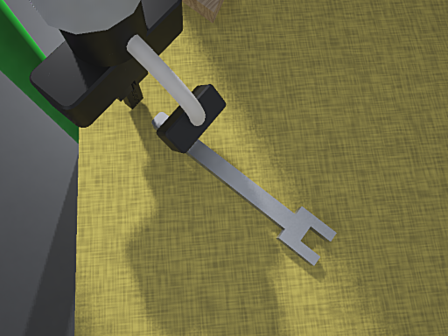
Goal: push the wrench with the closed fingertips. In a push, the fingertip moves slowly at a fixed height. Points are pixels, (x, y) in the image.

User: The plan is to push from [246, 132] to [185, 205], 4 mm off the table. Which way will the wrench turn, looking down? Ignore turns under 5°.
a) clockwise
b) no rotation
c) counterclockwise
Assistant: c
